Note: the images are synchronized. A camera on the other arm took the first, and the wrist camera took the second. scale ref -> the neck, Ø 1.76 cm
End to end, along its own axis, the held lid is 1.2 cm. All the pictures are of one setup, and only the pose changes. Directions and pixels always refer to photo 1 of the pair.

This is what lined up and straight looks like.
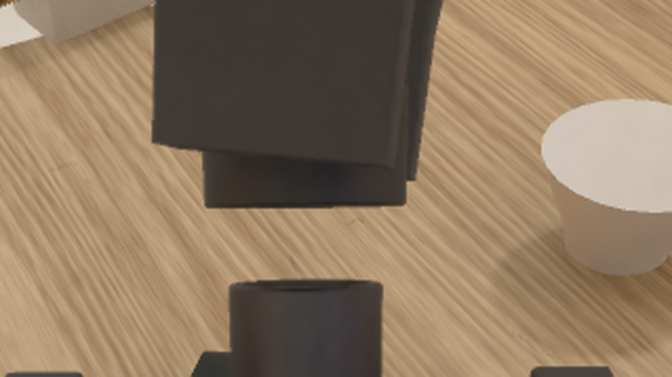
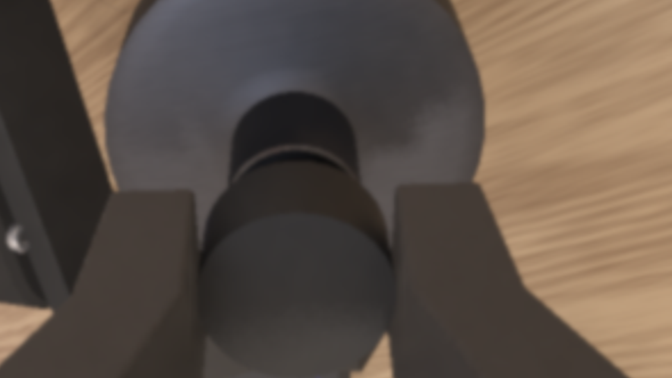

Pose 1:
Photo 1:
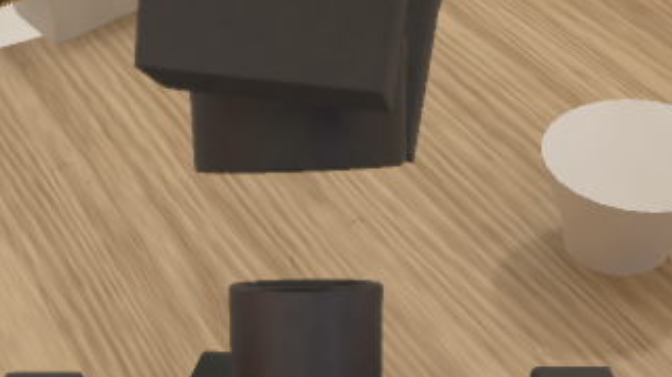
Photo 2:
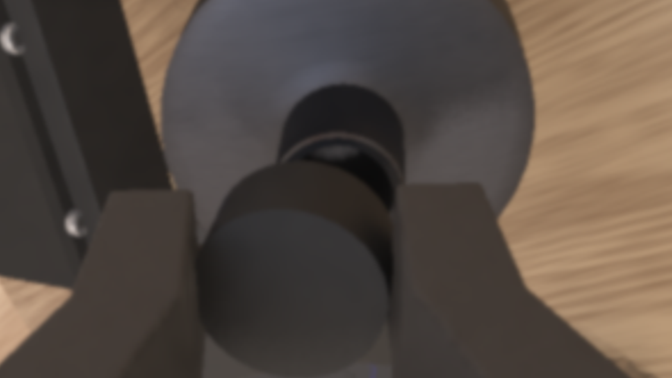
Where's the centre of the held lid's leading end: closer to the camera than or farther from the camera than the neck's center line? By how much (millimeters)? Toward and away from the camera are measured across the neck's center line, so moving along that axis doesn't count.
Closer, 3.4 mm
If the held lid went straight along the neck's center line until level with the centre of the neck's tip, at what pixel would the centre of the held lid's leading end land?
(300, 285)
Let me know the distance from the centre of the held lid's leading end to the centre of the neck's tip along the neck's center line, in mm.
12.2 mm

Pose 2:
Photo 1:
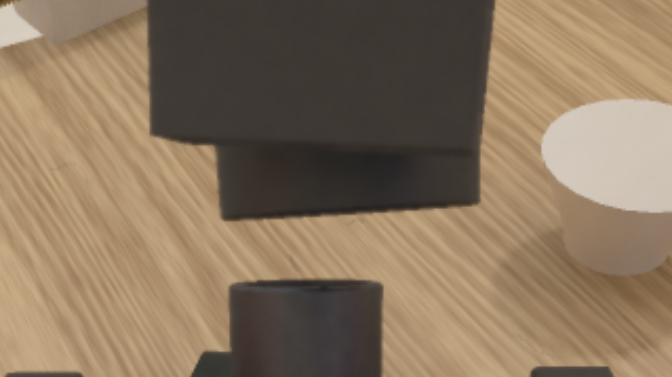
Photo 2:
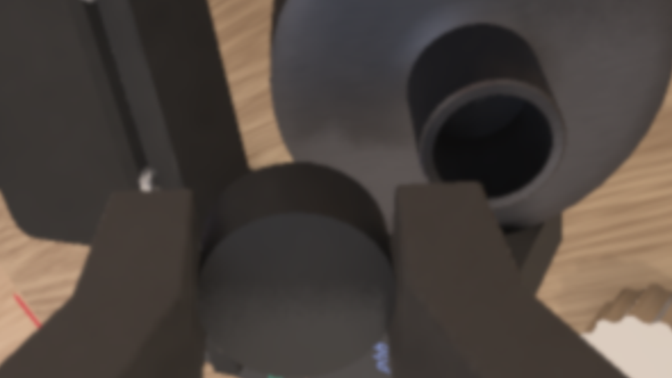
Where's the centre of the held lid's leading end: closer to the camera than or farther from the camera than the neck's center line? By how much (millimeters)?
Closer, 24.9 mm
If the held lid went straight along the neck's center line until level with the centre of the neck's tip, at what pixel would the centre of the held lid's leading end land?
(348, 300)
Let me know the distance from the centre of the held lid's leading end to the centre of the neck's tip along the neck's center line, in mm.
7.4 mm
